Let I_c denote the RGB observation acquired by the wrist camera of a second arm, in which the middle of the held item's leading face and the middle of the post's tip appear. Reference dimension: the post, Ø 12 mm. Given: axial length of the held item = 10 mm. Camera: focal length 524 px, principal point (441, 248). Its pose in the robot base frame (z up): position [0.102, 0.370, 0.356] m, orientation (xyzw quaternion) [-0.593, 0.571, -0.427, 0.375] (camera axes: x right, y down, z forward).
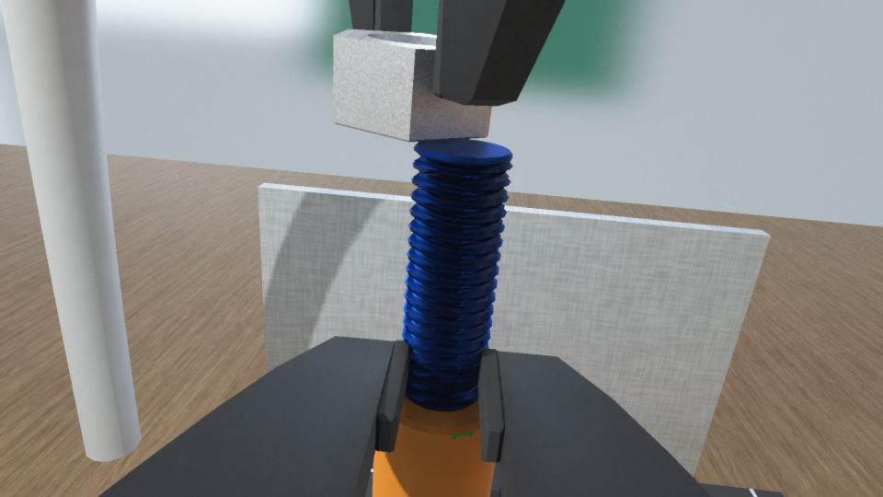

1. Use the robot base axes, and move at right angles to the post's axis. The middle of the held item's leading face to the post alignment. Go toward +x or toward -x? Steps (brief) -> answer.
Move to the right ≈ 6.6 mm, along [-0.02, -1.00, 0.00]
Move further from the camera ≈ -10.1 mm, along [1.00, -0.02, 0.02]
x: 6.6 × -0.02 + -10.1 × 1.0 = -10.2 mm
Final answer: -x

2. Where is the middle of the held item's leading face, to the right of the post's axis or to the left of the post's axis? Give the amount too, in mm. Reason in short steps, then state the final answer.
Leading end at (412, 121), post at (463, 147)
Gap along the axis ≈ 0.9 mm
Pushed straight on, it lands at (412, 128)
Its miss has a component of 52.6 px to the left
Scale that way ≈ 7.97 px/mm
Offset = 52.6 / 7.97 = 6.6 mm
Final answer: Left, 6.6 mm

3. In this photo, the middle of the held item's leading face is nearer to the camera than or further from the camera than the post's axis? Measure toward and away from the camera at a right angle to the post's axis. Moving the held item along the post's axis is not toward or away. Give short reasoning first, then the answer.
Leading end at (412, 121), post at (463, 147)
Gap along the axis ≈ 0.9 mm
Pushed straight on, it lands at (412, 128)
Its miss has a component of 14.5 px further from the camera
Scale that way ≈ 1.43 px/mm
Offset = 14.5 / 1.43 = 10.1 mm
Final answer: Further

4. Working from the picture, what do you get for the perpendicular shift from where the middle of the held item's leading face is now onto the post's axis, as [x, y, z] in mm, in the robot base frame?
[-10.2, -6.4, -0.2]

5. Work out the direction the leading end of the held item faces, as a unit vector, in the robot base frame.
[0.09, 0.01, -1.00]

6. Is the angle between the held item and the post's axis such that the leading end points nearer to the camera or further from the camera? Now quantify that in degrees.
Further, 4°

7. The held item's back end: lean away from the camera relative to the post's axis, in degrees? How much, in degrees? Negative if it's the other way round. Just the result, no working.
-4

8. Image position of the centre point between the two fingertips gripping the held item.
(418, 86)

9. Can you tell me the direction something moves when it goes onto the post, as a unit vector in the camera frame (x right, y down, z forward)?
[-0.08, 0.92, 0.38]

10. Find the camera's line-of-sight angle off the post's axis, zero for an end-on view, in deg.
79°

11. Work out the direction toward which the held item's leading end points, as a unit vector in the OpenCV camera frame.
[-0.09, 0.89, 0.44]

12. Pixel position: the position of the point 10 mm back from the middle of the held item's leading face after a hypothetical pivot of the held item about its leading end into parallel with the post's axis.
(417, 41)

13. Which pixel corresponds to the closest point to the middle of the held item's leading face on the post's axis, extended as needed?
(464, 139)
